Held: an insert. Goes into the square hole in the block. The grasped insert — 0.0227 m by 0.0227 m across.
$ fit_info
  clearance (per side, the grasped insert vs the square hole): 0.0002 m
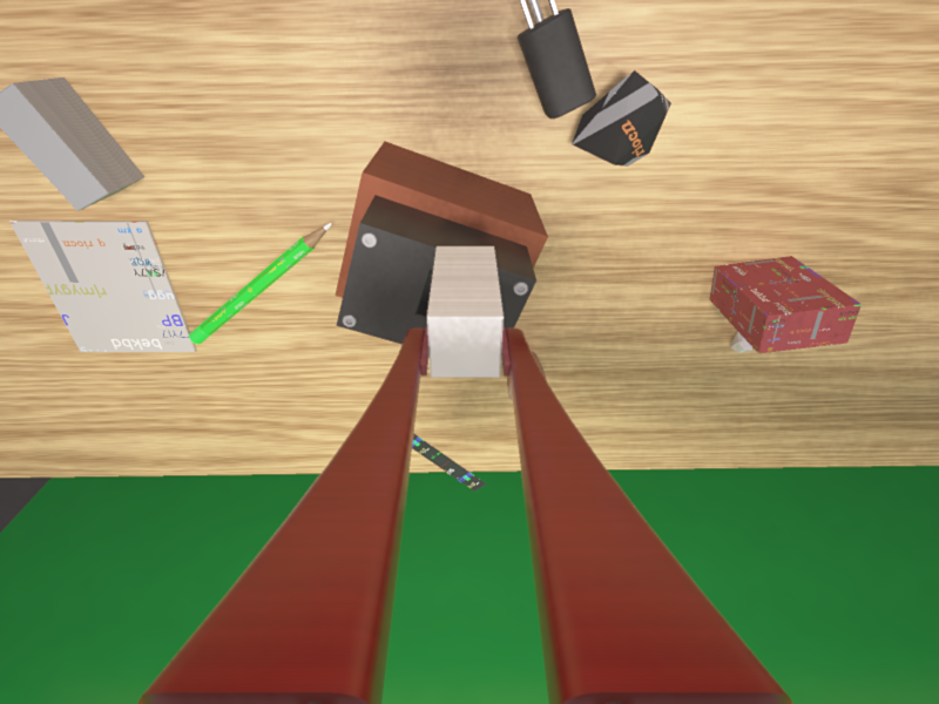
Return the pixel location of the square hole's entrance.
[447, 301]
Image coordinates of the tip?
[465, 272]
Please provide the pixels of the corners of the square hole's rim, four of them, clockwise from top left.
[431, 271], [480, 287], [463, 328], [416, 314]
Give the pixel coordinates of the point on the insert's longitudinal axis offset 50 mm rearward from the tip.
[465, 338]
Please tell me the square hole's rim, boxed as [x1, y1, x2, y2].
[416, 271, 480, 328]
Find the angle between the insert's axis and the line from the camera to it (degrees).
25°
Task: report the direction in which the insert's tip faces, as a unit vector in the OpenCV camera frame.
[0.00, -0.56, 0.83]
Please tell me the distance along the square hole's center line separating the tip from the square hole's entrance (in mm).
12 mm
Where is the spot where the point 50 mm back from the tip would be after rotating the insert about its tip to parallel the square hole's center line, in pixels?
[465, 338]
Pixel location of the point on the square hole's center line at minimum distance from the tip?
[447, 314]
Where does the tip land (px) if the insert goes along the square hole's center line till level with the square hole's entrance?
[465, 260]
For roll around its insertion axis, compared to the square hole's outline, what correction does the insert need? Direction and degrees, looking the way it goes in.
Clockwise 19°
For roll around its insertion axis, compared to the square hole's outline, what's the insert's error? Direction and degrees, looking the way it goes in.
Counterclockwise 19°
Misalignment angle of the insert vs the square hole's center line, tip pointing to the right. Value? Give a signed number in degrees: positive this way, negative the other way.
0
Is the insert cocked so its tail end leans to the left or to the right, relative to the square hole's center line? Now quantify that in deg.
0°
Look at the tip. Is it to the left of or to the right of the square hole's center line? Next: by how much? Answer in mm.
right, 7 mm
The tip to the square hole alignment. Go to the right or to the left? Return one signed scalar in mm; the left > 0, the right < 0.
+7
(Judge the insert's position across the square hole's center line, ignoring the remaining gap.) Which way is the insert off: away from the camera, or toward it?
toward
